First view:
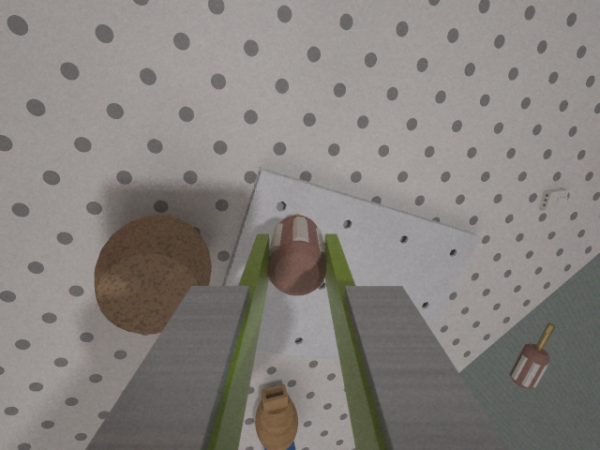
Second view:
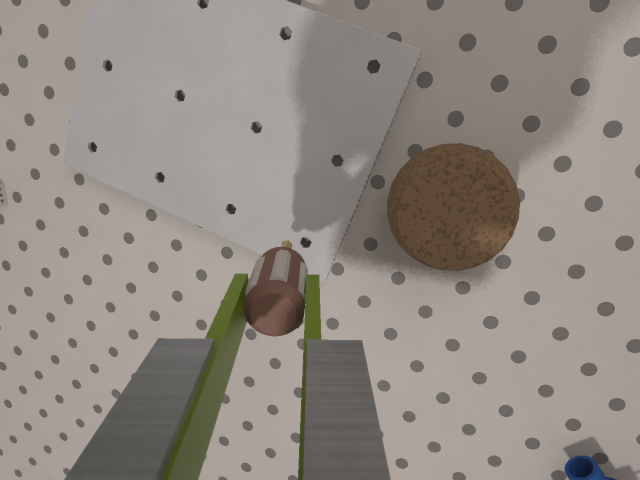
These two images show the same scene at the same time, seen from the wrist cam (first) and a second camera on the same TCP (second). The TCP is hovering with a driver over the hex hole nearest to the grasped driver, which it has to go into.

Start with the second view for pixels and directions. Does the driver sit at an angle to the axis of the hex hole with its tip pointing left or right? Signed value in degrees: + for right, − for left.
-14

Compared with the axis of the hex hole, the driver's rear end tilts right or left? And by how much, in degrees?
14 degrees right

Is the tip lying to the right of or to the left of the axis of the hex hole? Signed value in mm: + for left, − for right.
6.0

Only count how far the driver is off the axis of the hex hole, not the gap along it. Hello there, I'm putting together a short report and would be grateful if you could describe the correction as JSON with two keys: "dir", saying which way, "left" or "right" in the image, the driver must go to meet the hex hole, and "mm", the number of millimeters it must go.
{"dir": "right", "mm": 6.0}

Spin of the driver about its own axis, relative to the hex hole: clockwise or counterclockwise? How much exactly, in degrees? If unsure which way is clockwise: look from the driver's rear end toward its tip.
4 degrees counterclockwise

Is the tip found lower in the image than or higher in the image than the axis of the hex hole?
higher

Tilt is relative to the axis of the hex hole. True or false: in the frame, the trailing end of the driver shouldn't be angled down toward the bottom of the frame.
True

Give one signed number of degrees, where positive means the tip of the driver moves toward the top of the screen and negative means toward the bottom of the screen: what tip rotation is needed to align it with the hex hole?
-5
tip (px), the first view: (297, 217)
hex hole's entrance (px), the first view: (281, 206)
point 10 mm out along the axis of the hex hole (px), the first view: (284, 211)
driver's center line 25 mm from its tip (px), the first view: (297, 231)
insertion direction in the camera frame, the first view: [-0.25, -0.36, 0.90]
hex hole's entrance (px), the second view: (305, 242)
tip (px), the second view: (286, 245)
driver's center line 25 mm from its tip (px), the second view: (283, 262)
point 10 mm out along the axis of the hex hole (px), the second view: (300, 246)
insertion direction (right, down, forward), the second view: [0.23, -0.23, 0.94]
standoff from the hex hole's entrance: 16.7 mm
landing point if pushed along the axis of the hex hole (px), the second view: (295, 238)
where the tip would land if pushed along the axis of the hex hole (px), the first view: (290, 208)

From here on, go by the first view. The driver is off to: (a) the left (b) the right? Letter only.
b

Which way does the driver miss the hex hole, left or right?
right
